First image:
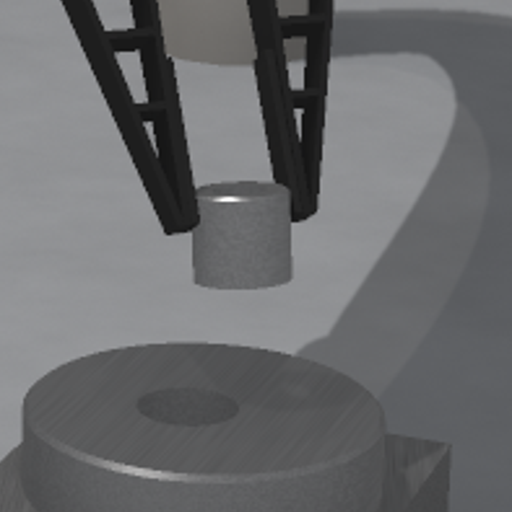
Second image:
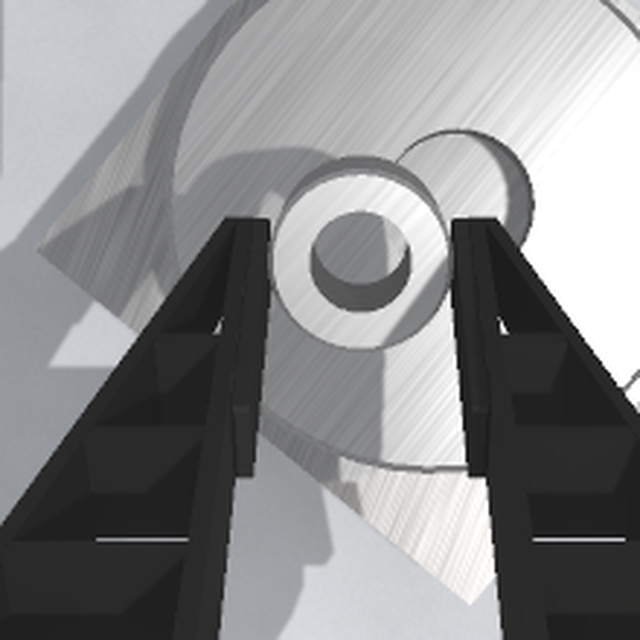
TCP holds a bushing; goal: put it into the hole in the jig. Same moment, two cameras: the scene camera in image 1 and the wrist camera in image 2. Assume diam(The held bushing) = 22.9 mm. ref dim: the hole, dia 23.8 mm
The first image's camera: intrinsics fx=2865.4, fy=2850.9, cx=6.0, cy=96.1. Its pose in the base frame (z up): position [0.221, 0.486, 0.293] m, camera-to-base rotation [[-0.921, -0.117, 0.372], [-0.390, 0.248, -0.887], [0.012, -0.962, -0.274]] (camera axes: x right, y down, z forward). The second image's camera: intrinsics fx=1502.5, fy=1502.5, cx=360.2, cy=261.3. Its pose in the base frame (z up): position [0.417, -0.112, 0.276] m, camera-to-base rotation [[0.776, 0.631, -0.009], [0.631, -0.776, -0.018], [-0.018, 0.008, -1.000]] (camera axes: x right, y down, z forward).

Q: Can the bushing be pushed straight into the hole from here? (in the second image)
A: Not yet. Swing the bushing's rear end 8° up in the image, pivoting on its leading end. Shift the bushing 14.6 mm right and 5.4 mm up in the image. Then push it straight in.
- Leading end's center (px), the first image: [242, 279]
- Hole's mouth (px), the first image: [187, 406]
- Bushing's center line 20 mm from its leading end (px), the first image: [239, 194]
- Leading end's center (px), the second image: [360, 238]
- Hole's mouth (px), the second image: [458, 205]
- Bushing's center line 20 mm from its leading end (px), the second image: [360, 260]
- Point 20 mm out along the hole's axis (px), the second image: [464, 201]
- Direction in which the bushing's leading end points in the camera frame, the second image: [0.00, -0.15, 0.99]
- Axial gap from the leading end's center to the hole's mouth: 28.2 mm
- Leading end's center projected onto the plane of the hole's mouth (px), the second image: [364, 239]
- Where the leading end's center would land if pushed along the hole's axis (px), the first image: [238, 392]
